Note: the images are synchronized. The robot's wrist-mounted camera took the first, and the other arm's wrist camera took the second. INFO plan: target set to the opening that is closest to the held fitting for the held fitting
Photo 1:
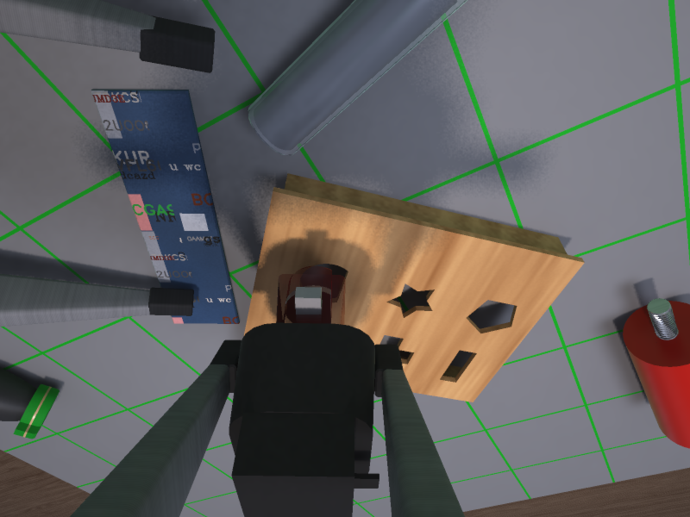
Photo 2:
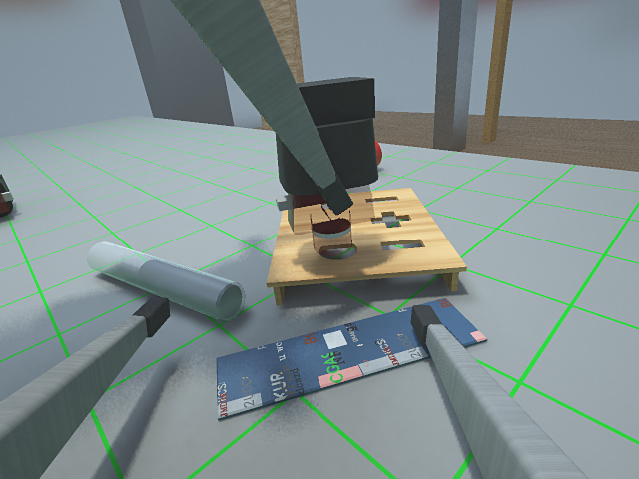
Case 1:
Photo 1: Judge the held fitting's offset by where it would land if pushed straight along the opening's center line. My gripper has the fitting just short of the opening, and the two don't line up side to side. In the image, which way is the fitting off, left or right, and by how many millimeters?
Left, 3.9 mm

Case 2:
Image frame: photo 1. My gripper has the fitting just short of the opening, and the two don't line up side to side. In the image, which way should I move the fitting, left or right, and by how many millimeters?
Right, 3.9 mm

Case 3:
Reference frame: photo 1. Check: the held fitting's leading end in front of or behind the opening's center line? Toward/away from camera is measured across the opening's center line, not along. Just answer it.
In front

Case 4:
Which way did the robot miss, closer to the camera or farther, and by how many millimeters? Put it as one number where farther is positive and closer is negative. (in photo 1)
-3.4 mm

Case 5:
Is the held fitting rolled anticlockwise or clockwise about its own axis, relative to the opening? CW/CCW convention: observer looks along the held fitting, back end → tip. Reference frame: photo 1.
Anticlockwise
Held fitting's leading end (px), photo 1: (316, 285)
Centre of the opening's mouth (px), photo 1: (327, 284)
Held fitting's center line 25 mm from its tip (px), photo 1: (311, 339)
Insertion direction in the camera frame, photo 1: [0.00, -0.66, 0.75]
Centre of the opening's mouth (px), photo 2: (338, 250)
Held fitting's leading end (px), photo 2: (333, 247)
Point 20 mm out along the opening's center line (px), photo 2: (335, 215)
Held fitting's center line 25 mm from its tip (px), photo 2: (329, 201)
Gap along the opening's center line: 4.4 mm
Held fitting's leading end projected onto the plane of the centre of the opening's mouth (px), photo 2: (333, 254)
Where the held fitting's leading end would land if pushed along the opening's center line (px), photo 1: (316, 277)

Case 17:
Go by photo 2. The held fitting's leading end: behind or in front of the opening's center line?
In front
